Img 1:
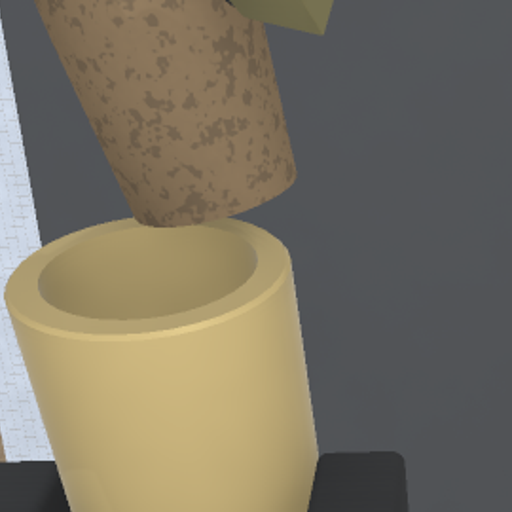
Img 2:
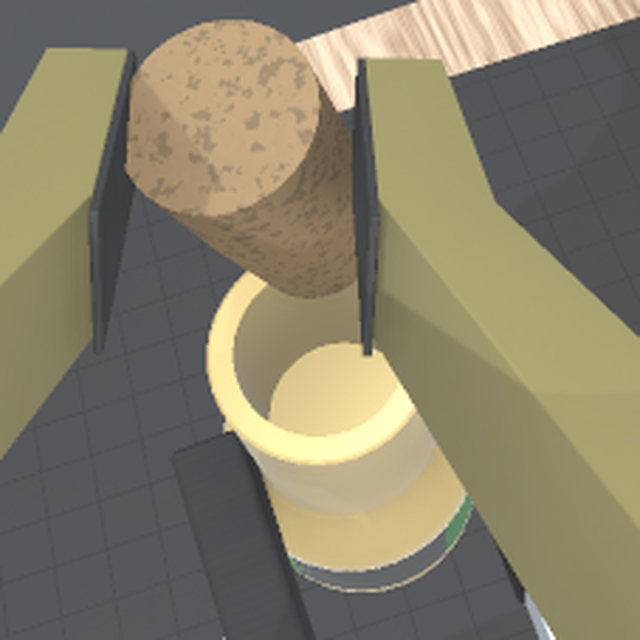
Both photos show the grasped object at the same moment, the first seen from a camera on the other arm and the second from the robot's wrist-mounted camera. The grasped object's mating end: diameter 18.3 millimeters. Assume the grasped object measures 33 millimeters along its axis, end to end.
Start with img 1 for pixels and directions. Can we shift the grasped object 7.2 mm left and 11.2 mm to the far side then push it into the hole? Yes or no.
No. That move goes the wrong way. Tilt the grasped object's rear end 9° right and 6° to the near side, pivoting on its tip. Move the grasped object 7.2 mm left and 11.2 mm to the near side. Then push it straight in.
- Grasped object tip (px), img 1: (216, 193)
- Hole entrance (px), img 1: (149, 268)
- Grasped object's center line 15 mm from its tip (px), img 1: (159, 28)
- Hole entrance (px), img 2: (319, 349)
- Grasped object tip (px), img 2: (315, 229)
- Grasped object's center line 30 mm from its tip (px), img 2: (229, 128)
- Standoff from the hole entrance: 1.6 mm
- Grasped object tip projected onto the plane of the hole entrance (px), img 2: (317, 233)
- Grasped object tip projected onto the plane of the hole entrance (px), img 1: (219, 209)
